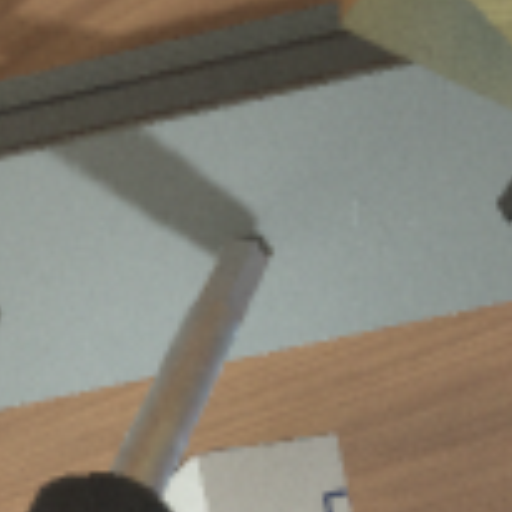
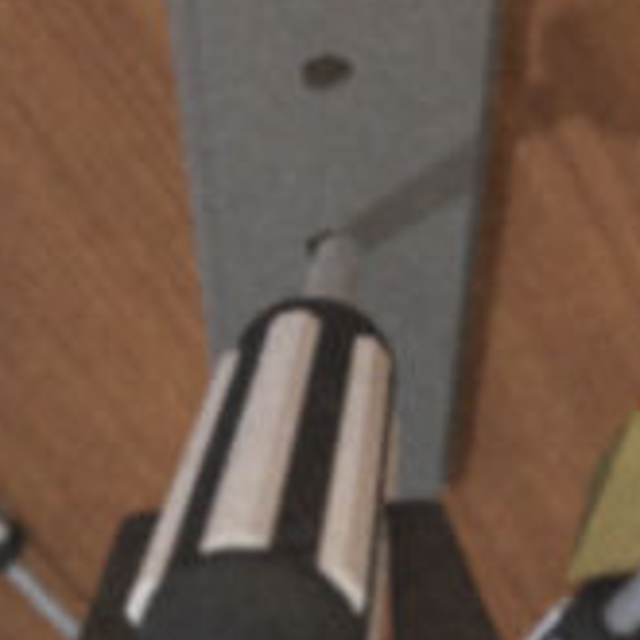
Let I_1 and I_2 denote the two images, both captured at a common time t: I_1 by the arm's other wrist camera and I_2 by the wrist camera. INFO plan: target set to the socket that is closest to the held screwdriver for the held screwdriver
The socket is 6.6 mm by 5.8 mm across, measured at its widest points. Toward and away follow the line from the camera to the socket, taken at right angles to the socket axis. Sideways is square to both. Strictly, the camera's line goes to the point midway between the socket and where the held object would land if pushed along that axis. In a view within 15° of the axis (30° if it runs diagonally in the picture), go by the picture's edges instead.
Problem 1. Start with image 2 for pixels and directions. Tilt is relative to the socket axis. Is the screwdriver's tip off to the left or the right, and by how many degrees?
The right, 5°

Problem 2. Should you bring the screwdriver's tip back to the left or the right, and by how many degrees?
The left, 5°

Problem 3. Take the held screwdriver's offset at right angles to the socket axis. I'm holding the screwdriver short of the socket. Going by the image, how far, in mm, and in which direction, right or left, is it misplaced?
1 mm, right

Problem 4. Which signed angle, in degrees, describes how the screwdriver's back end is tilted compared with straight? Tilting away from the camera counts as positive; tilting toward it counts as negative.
-32°

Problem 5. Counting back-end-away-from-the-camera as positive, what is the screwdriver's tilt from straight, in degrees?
-32 degrees
